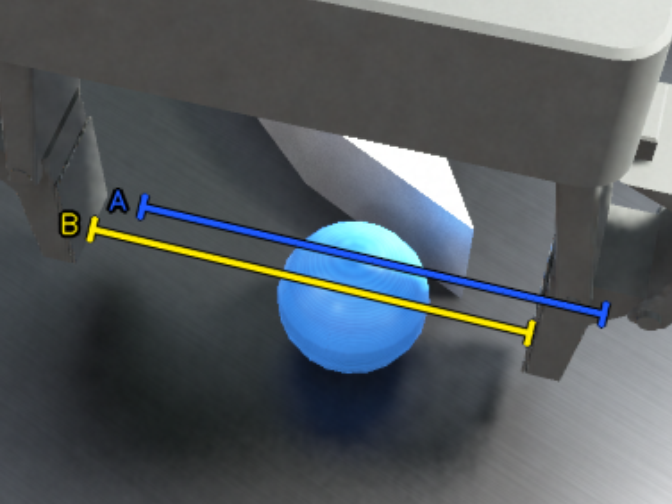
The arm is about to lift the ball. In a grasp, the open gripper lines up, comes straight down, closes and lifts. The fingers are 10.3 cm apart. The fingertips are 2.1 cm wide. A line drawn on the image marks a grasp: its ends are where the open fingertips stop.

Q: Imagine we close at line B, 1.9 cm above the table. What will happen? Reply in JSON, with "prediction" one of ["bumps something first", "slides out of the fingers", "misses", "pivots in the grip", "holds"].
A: {"prediction": "holds"}
